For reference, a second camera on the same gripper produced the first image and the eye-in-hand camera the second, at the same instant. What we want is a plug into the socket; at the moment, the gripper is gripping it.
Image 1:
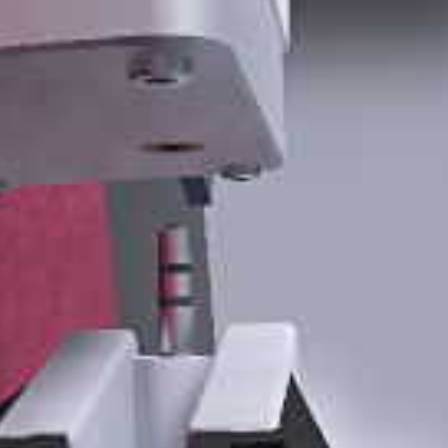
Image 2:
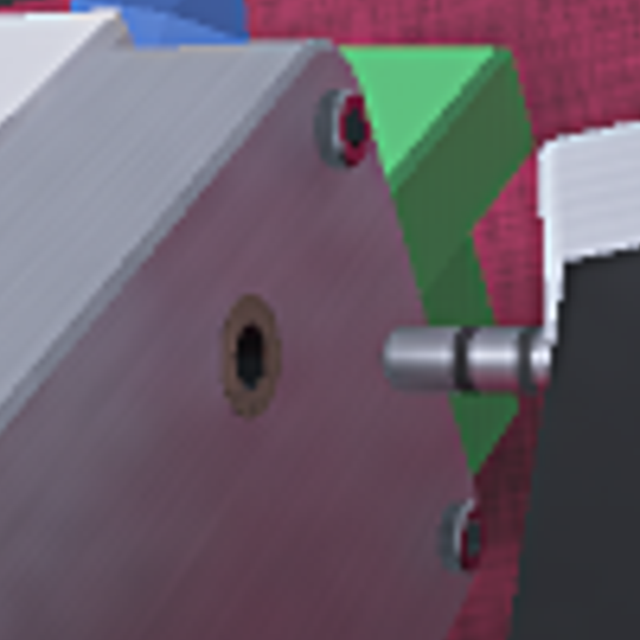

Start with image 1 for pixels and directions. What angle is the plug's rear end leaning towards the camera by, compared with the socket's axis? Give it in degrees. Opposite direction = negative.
0
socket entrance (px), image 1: (172,147)
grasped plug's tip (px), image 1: (173,225)
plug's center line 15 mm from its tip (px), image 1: (177,366)
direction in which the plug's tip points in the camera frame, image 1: [-0.04, -1.00, 0.00]
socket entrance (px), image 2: (250,356)
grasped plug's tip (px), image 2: (391,359)
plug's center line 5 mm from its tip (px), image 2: (478,360)
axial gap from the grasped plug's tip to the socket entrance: 0.85 cm
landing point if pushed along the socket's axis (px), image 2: (250,357)
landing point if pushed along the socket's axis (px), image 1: (171,147)
